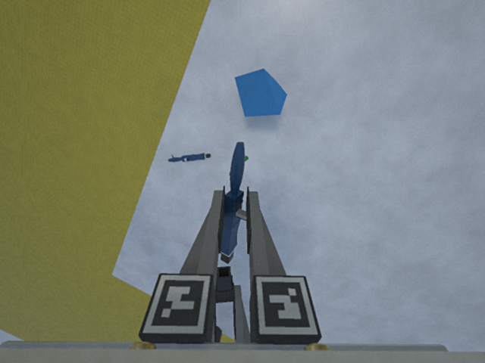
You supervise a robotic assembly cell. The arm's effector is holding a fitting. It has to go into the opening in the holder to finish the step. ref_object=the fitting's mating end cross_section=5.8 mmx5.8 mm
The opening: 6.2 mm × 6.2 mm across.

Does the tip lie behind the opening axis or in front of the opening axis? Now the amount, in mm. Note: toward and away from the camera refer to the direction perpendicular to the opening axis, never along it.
behind, 2.5 mm
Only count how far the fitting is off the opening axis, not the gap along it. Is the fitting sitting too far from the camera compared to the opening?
Yes
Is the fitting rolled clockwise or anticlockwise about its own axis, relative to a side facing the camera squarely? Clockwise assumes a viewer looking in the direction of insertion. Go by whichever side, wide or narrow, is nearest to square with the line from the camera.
clockwise
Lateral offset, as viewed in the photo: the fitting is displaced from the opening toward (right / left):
Right
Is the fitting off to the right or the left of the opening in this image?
The right
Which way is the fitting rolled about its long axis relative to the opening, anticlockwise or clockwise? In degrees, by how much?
Can't tell exactly from this view: probably between 51° clockwise and 22° clockwise. I'd look again from closer, or from another side.
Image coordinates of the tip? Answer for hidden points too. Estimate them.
(226, 259)
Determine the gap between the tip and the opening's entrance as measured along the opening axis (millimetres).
9.1 mm
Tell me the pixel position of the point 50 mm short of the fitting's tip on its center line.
(234, 194)
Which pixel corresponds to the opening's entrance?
(223, 272)
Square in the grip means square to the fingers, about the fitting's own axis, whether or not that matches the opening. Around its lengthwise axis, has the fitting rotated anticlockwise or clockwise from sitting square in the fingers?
clockwise
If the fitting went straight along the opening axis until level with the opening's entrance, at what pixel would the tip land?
(226, 268)
